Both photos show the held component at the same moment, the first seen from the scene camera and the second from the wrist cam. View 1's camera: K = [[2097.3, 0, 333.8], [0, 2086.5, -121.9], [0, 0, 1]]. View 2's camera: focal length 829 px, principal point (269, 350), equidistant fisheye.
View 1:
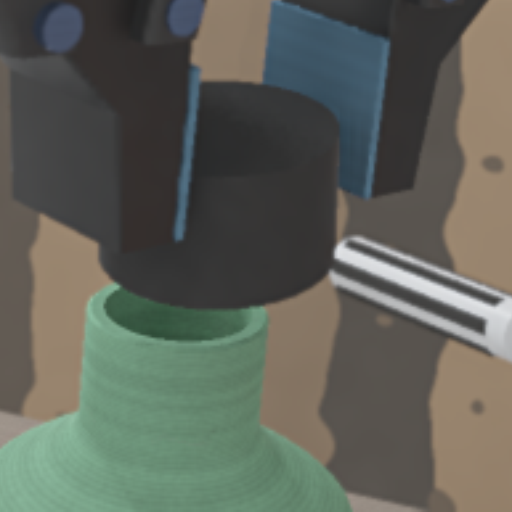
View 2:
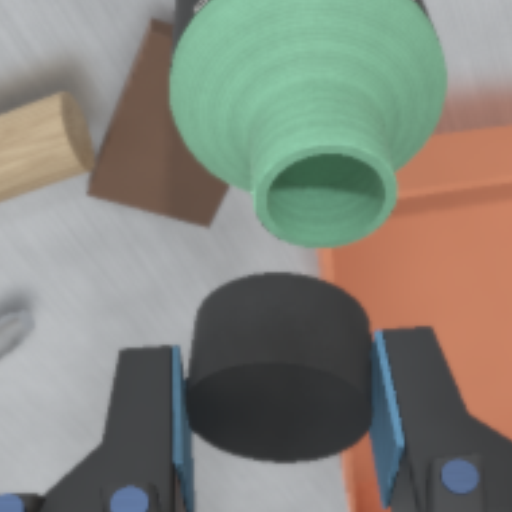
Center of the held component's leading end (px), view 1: (217, 254)
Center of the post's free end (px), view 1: (178, 309)
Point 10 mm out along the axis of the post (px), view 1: (185, 231)
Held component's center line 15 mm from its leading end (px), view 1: (219, 130)
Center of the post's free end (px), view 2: (326, 199)
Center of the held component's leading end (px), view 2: (282, 329)
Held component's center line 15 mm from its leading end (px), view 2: (277, 414)
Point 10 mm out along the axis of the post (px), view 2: (333, 247)
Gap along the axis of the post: 13.5 mm
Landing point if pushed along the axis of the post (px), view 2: (277, 263)
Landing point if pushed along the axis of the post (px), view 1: (207, 366)

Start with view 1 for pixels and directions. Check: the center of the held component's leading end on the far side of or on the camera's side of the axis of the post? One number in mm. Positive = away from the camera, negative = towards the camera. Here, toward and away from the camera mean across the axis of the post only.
-14.9

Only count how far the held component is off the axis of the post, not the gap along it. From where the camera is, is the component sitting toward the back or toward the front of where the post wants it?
front

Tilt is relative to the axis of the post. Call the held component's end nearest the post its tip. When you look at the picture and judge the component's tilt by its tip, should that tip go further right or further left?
The tip should go further left.

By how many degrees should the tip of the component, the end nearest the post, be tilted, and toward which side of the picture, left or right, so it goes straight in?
4° to the left

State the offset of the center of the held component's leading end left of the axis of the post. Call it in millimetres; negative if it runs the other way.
-3.9

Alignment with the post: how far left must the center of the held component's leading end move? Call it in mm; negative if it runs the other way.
3.9

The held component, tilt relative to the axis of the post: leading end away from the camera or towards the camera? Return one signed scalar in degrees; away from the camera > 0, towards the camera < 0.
5
